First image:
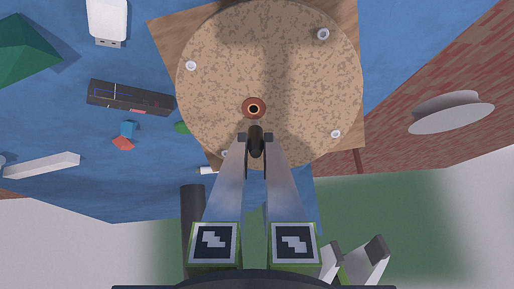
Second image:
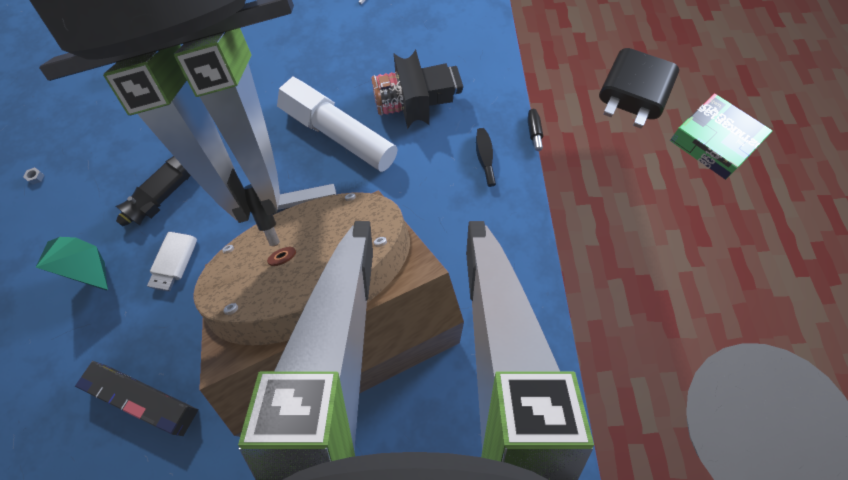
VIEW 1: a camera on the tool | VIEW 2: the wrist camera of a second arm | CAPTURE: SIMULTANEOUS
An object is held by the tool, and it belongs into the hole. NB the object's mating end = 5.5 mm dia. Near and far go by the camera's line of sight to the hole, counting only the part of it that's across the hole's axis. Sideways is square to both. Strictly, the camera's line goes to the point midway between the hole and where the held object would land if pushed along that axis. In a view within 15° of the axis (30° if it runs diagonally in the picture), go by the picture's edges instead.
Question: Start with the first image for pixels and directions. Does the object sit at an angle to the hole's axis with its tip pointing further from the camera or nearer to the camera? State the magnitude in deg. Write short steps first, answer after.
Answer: If it were straight, the object would be seen about 32° from end-on
It's seen about 30° from end-on
Its back end leans 32 - 30 = 2° nearer to the camera, so its tip points further from the camera
Final answer: further, 2 degrees

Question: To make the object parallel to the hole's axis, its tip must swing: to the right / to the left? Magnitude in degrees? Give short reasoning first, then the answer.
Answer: Tip at (255, 122)
30 mm back along its center line: (255, 149)
If it were straight, that would be at (252, 151)
The difference has a component of 3.2 px to the right
At about 1.82 px/mm, that's 3.2 / 1.82 = 1.8 mm
Its back end leans asin(1.8 / 30) = 3° that way, so its tip points to the left
Final answer: right, 3 degrees

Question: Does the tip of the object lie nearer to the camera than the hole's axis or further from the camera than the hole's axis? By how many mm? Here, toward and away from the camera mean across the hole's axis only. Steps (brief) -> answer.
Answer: The first image: tip at (255, 122), hole at (253, 109)
The second image: tip at (275, 244), hole at (281, 255)
Let g be the gap along the axis, d the offset away from the first image's camera, and s the offset to the right in the first image
s ≈ 1.9 mm
In the first image it looks 8.3 mm out along the axis: 0.49 g + 0.87 d - 0.01 s = 8.3
In the second image it looks 6.4 mm out along the axis: 0.9 g - 0.39 d - 0.19 s = 6.4
Solving: g = 9.4 mm, d = 4.3 mm
Final answer: further, 4.3 mm

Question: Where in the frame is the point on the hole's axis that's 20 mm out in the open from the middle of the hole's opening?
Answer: (251, 125)

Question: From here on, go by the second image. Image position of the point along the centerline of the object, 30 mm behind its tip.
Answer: (253, 193)

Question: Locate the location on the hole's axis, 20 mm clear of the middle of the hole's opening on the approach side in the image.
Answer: (265, 224)

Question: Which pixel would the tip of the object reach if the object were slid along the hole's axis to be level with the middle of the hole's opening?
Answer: (282, 258)

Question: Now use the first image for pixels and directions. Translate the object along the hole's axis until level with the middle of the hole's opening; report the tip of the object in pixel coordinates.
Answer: (255, 115)

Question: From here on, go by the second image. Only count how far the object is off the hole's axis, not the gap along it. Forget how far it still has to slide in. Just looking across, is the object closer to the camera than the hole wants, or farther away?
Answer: closer

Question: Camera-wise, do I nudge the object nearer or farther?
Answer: farther

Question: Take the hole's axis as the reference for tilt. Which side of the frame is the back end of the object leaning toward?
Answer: Right

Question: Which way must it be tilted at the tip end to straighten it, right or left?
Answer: right
